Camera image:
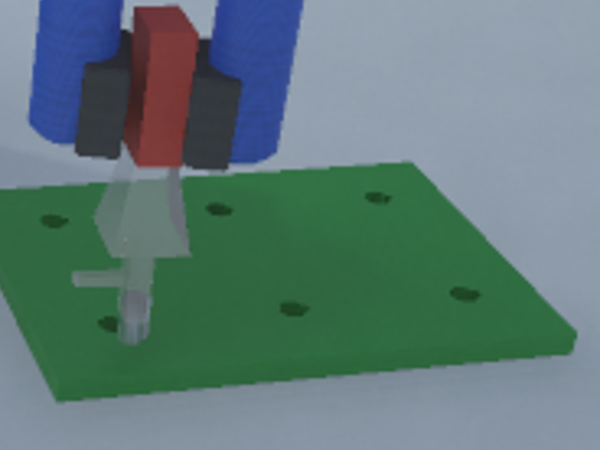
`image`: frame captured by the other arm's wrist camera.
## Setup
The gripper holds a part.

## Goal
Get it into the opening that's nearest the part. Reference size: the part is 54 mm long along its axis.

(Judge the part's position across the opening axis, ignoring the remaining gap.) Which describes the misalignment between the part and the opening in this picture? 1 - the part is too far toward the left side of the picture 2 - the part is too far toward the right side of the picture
2

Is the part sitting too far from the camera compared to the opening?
No

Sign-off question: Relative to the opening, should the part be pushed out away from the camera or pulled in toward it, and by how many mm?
Out away from the camera, 8 mm

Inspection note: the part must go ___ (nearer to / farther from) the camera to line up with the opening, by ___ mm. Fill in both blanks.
Farther from, 8 mm

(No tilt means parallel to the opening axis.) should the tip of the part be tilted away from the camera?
yes
